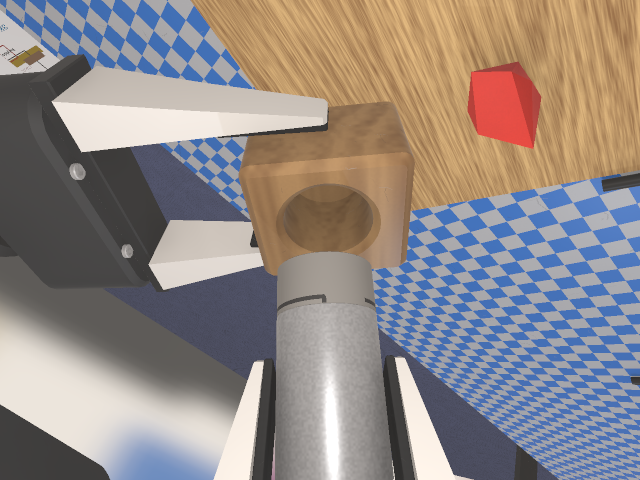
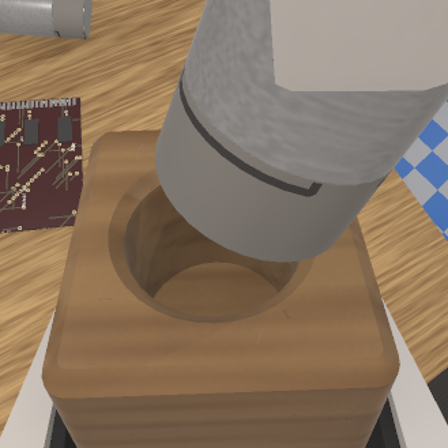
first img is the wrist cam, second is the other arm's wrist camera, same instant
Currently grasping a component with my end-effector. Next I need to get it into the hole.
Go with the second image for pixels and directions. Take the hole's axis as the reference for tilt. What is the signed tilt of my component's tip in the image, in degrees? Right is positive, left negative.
-20°
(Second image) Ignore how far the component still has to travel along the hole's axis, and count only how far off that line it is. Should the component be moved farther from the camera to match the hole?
Yes
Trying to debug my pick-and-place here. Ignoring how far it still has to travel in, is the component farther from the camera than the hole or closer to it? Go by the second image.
Closer
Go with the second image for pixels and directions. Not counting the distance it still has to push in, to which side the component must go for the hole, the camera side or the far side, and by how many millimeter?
To the far side, 1.6 mm.
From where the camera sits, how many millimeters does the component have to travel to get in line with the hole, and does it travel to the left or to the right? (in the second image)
5.4 mm, to the left
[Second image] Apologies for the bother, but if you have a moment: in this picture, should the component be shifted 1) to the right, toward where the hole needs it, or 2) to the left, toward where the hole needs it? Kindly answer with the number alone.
2
